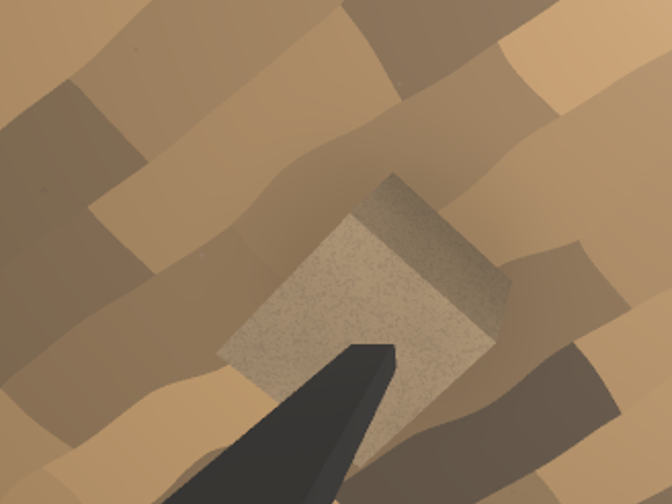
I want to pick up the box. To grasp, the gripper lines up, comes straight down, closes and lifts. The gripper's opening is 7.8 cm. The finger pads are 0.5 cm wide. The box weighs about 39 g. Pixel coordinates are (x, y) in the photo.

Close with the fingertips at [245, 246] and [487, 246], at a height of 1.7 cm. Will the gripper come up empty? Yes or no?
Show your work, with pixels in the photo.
Way in: clear.
The fingers overlap it by 3.0 cm from their tips.
They meet a corner or a slope.
That's too steep for friction to hold.
Answer: Yes
